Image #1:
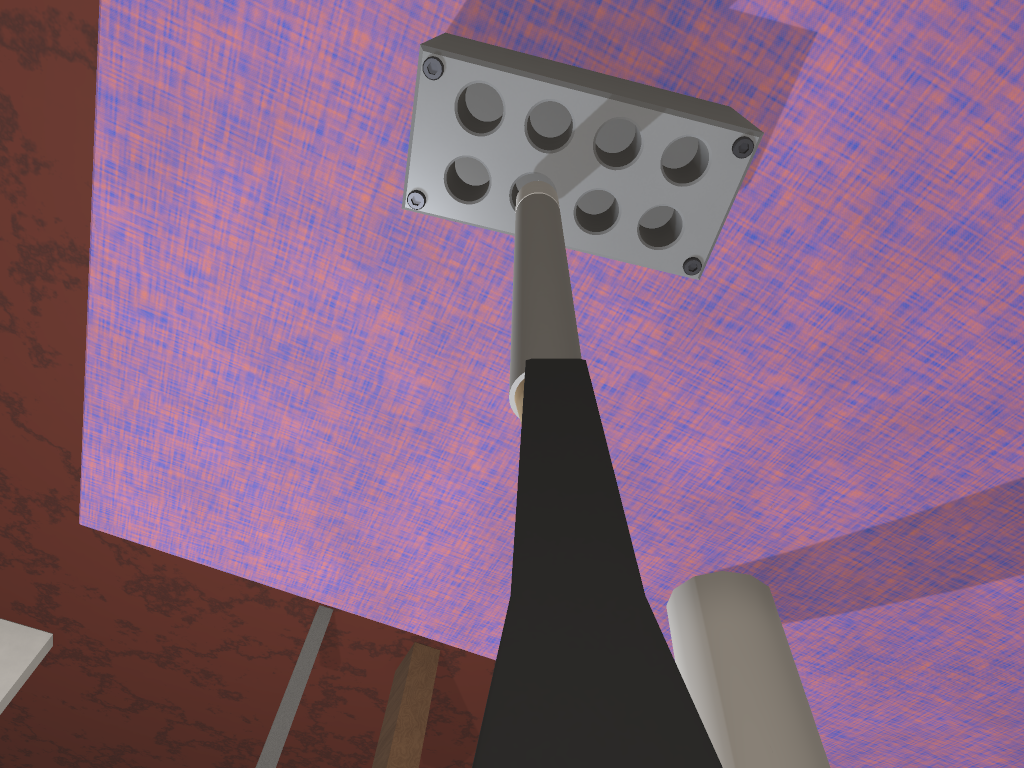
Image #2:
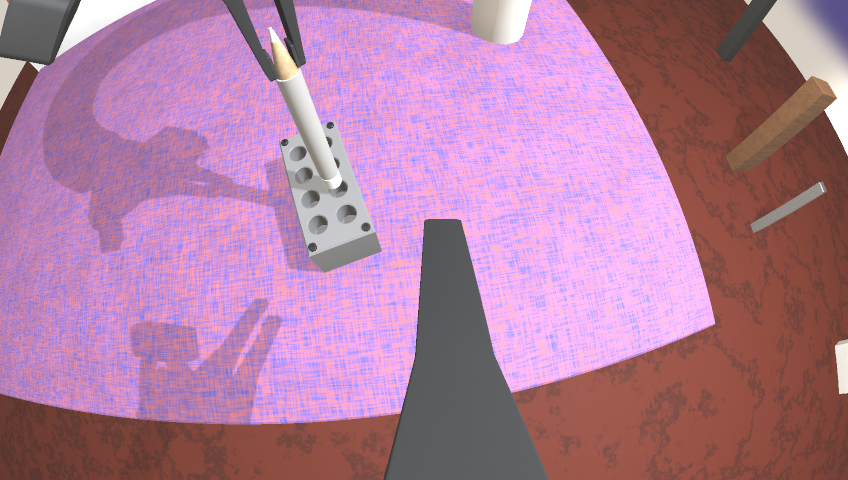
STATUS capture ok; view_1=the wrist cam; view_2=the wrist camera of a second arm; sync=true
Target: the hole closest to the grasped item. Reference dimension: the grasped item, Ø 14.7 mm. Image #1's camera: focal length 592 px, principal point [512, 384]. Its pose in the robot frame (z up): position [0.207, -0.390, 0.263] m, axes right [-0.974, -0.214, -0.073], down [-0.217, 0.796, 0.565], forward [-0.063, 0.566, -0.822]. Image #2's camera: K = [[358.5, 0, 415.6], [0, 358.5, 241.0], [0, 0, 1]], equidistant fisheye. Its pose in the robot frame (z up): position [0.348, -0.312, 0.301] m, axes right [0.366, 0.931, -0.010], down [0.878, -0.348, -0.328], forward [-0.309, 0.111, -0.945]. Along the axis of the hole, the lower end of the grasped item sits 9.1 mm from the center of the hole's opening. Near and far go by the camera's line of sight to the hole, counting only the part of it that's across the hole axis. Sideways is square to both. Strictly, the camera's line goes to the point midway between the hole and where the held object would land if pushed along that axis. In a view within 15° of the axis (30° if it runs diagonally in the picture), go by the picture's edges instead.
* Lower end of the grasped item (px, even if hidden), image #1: [537, 201]
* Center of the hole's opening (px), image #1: [533, 196]
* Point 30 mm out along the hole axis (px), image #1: [528, 225]
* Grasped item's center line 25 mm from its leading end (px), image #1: [538, 227]
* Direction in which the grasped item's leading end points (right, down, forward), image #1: [0.02, -0.58, 0.82]
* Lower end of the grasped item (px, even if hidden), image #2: [332, 181]
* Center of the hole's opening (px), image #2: [337, 188]
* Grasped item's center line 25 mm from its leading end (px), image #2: [325, 163]
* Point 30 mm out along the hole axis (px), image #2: [329, 169]
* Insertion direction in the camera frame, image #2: [0.01, 0.33, 0.94]
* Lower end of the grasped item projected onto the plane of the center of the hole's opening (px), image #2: [335, 187]
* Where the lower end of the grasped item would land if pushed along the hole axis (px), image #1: [538, 193]
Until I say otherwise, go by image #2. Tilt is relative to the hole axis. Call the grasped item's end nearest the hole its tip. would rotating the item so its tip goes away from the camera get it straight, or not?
yes
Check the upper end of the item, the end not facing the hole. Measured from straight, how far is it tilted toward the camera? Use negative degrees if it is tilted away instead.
-3°
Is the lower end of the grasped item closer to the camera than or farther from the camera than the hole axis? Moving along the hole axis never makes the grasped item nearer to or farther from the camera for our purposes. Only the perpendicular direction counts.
Farther
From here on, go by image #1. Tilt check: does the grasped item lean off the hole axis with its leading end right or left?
Left
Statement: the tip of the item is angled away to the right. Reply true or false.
false
